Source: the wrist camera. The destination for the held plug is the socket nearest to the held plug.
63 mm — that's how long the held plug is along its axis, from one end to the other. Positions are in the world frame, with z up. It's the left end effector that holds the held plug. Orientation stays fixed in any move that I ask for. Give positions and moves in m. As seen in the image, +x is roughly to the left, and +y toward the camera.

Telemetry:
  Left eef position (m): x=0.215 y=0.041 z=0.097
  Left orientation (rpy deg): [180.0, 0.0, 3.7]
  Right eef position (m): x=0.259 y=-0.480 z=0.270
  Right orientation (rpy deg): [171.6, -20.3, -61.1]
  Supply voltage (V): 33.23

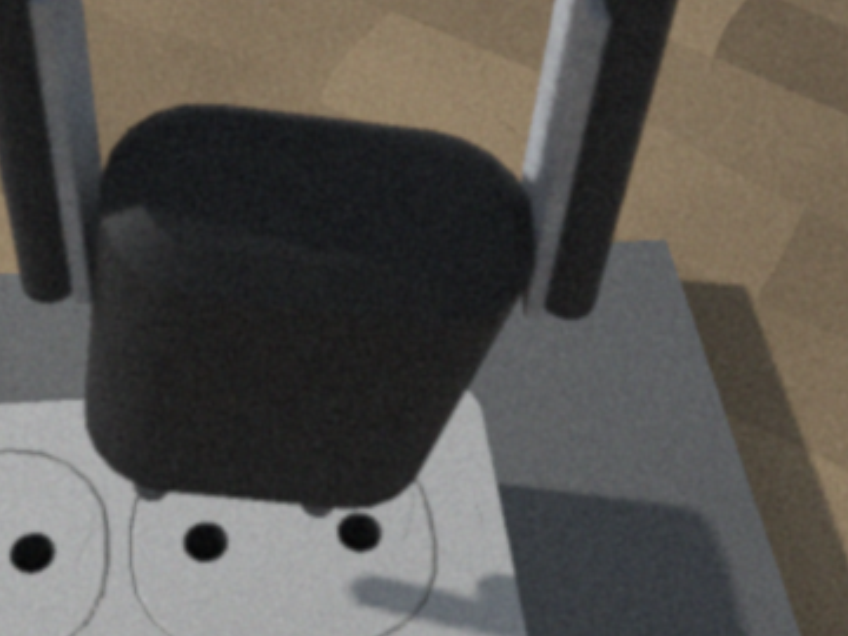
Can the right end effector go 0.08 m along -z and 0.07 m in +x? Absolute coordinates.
x=0.329 y=-0.480 z=0.190
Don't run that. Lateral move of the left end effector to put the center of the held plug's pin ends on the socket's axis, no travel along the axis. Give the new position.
x=0.210 y=0.038 z=0.097
